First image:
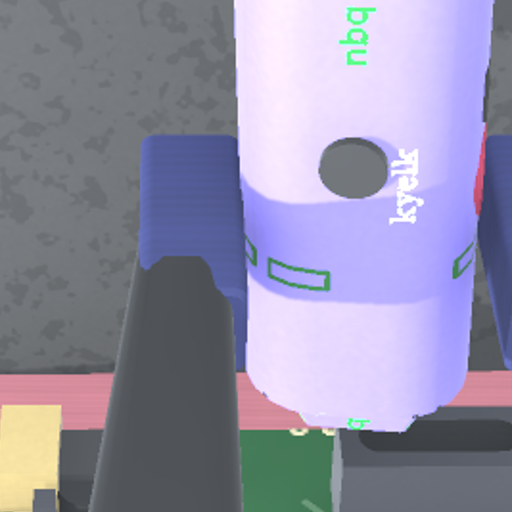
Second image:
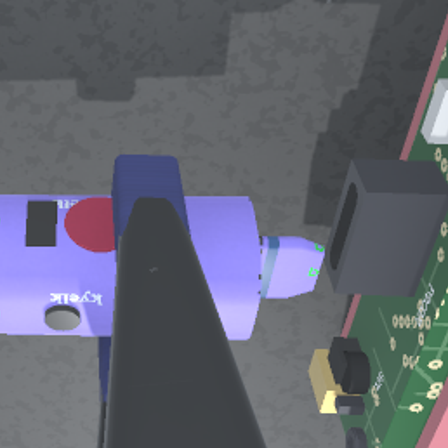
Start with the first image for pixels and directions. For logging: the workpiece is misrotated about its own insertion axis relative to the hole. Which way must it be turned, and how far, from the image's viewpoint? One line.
counterclockwise 9 degrees
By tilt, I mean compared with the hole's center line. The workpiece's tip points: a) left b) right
b
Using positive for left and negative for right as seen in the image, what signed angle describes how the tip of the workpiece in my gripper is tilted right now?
-2°
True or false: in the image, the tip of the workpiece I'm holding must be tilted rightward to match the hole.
False
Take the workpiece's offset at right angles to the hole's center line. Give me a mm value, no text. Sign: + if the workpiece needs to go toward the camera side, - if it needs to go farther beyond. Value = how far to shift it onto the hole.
-1.6
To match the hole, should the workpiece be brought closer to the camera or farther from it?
Farther
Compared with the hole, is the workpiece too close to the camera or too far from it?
Too close
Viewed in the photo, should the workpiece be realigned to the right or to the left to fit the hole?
Right
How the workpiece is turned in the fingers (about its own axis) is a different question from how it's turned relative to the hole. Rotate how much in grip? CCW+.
+9°
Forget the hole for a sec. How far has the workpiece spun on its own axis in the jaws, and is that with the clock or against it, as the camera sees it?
9 degrees with the clock
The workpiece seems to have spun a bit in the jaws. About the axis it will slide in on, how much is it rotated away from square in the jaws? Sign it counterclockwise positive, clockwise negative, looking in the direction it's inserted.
-9°
